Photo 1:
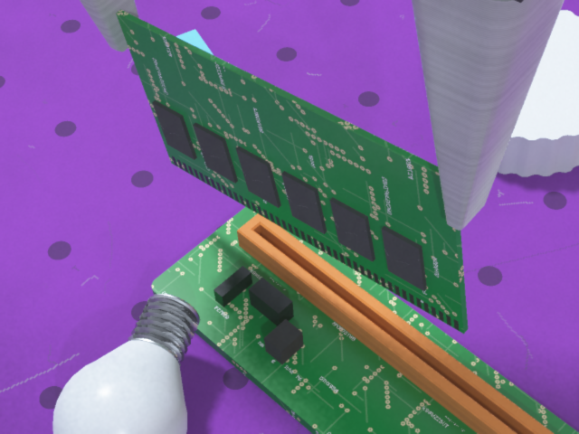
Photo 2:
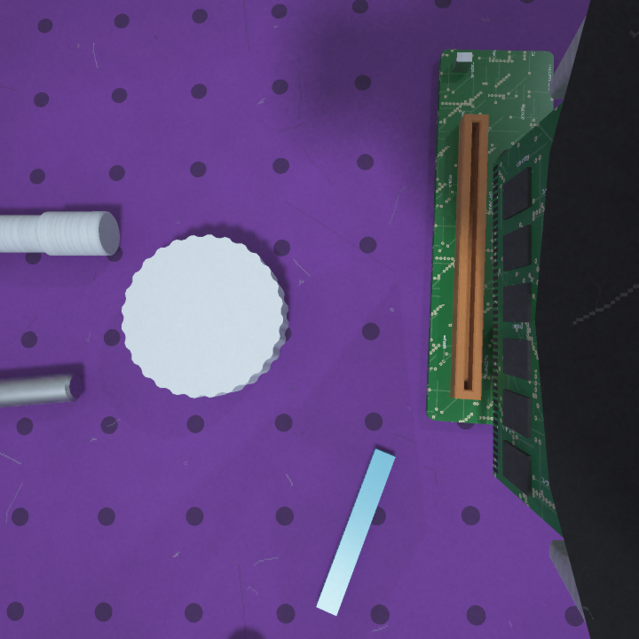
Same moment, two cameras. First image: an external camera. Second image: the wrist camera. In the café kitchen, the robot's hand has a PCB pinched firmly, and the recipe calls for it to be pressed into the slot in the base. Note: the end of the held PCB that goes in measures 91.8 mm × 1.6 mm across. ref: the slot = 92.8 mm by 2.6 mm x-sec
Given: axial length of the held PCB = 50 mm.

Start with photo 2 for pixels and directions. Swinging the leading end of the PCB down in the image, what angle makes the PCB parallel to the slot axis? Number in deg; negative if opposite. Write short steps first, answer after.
Leading end at (495, 319)
20 mm back along its center line: (526, 319)
If it were straight, that would be at (521, 310)
The difference has a component of 8.6 px down in the image
At about 3.94 px/mm, that's 8.6 / 3.94 = 2.2 mm
Its rear end leans asin(2.2 / 20) = 6° that way, so its leading end points up in the image
So: 6
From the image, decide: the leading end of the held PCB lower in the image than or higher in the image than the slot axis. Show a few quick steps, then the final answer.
Leading end at (495, 319), slot at (472, 251)
Gap along the axis ≈ 16.5 mm
Pushed straight in, it lands at (479, 324)
Its miss has a component of 73.4 px down in the image
Scale that way ≈ 2.95 px/mm
Offset = 73.4 / 2.95 = 24.9 mm
So: lower
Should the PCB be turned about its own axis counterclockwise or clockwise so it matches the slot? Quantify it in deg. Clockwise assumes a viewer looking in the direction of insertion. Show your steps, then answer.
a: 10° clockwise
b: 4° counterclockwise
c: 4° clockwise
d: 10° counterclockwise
Across its leading end, its midline runs from (495, 466) to (495, 172)
Matched to the slot, that would run from (486, 466) to (504, 172)
So it's rolled about 4° counterclockwise
So: c
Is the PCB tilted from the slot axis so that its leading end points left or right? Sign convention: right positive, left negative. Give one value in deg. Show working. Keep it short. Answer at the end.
Leading end at (495, 319)
20 mm back along its center line: (526, 319)
If it were straight, that would be at (521, 310)
The difference has a component of 4.5 px right
At about 4.06 px/mm, that's 4.5 / 4.06 = 1.1 mm
Its rear end leans asin(1.1 / 20) = 3° that way, so its leading end points left
So: -3
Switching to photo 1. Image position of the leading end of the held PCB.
(306, 239)
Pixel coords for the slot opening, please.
(391, 329)
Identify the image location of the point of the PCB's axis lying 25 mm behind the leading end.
(289, 168)
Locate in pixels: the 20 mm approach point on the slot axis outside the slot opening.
(393, 281)
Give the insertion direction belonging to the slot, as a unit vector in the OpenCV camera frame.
[0.04, 0.61, 0.79]
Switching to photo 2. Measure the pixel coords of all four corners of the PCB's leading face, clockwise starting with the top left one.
(492, 172), (498, 172), (498, 466), (492, 466)
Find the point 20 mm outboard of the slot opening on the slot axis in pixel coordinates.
(491, 234)
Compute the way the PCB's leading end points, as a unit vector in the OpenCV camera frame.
[0.00, 0.00, 1.00]
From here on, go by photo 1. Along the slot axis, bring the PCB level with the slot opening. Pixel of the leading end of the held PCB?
(308, 279)
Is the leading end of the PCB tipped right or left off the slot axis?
right
